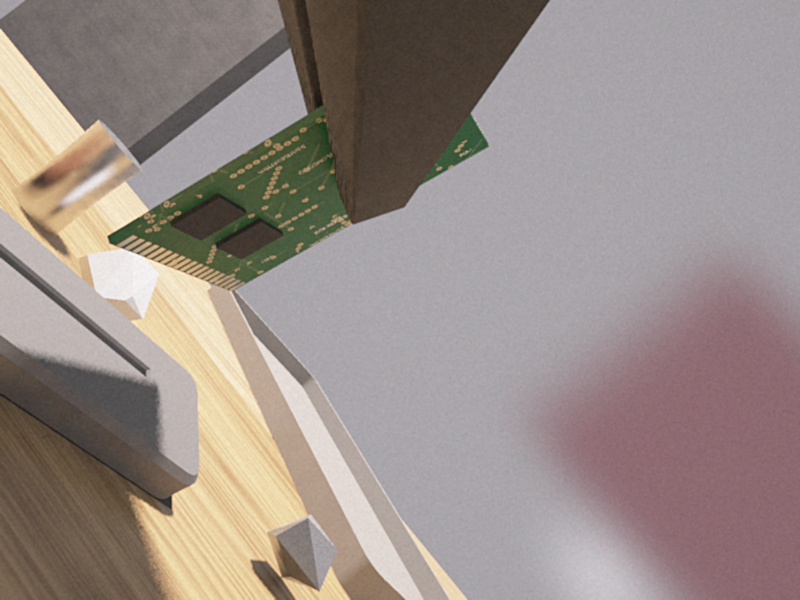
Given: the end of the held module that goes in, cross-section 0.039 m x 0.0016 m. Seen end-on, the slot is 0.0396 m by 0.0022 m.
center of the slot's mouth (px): (79, 316)
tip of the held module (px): (176, 267)
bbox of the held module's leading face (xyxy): [106, 236, 231, 292]
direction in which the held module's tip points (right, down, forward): [-0.86, 0.46, 0.20]
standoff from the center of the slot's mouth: 18.9 mm
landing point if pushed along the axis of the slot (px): (94, 312)
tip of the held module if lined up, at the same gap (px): (163, 269)

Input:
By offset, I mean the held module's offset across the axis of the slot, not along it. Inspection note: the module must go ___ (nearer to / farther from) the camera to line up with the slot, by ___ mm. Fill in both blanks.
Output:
Nearer to, 5.5 mm

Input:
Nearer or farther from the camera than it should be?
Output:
farther

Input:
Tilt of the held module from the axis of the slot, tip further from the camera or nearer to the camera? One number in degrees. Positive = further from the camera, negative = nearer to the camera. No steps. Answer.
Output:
2

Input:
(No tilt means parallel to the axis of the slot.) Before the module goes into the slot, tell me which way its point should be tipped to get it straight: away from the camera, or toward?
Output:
Toward

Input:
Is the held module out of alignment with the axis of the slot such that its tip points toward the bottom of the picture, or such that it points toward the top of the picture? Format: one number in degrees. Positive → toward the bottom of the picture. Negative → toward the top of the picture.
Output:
1

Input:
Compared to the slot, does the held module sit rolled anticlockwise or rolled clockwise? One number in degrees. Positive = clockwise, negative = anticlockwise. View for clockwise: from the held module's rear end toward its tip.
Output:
-29
